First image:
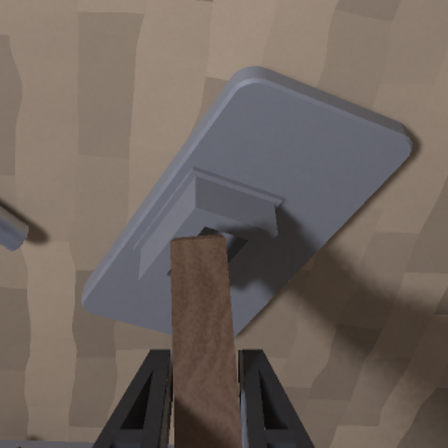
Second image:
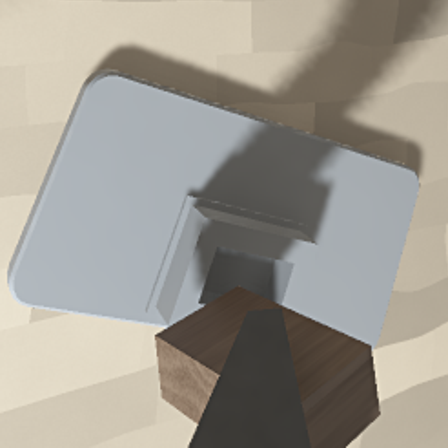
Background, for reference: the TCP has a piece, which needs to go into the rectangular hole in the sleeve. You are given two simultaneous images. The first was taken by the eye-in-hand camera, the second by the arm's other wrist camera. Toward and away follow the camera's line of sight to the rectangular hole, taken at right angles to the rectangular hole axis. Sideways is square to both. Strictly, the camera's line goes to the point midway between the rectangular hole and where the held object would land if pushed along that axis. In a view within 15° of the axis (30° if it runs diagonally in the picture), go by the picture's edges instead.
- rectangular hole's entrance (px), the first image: (206, 258)
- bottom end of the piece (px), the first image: (198, 252)
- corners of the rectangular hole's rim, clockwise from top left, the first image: (204, 226), (248, 240), (207, 287), (165, 275)
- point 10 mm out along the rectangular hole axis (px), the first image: (206, 290)
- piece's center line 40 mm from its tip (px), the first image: (207, 437)
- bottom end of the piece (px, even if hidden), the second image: (199, 337)
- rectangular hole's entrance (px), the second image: (248, 282)
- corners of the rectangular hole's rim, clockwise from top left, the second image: (217, 246), (294, 263), (277, 317), (198, 303)
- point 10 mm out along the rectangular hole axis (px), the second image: (264, 299)
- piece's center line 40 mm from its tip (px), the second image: (311, 401)
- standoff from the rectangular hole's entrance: 10.7 mm
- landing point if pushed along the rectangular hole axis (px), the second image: (184, 316)
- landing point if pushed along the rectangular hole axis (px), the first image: (198, 217)
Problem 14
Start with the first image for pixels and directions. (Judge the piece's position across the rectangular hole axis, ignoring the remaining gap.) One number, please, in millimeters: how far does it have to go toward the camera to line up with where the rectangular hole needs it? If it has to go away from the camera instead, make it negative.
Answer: -19.3 mm
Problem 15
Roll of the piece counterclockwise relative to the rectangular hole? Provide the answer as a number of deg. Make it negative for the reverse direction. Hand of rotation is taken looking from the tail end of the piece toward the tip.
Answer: +28
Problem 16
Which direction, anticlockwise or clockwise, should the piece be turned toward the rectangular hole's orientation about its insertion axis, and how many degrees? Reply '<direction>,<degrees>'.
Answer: clockwise,28
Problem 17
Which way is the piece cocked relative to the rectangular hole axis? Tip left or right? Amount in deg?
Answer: left, 3°
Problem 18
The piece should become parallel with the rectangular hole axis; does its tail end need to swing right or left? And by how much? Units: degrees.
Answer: left, 3°
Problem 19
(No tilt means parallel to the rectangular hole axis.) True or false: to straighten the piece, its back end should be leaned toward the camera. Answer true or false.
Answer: true
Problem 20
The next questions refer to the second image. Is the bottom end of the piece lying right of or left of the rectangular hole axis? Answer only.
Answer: left
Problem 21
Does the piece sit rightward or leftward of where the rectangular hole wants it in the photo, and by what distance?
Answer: Leftward, 17.6 mm
